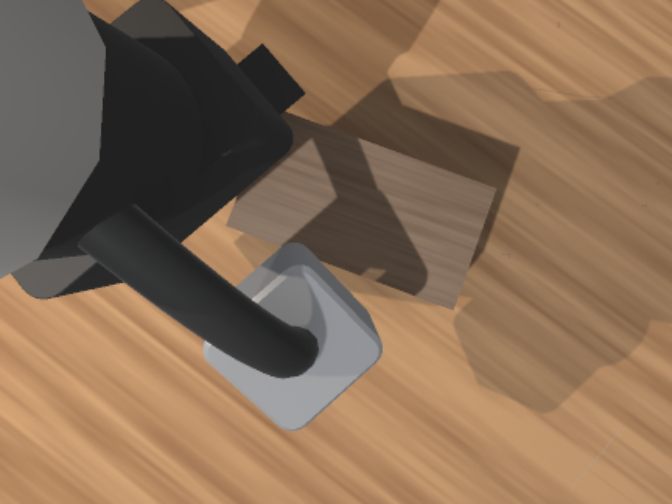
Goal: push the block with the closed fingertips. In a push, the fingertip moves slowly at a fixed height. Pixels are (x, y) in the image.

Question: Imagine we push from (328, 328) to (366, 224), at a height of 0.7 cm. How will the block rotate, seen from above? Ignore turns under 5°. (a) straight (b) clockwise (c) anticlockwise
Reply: a
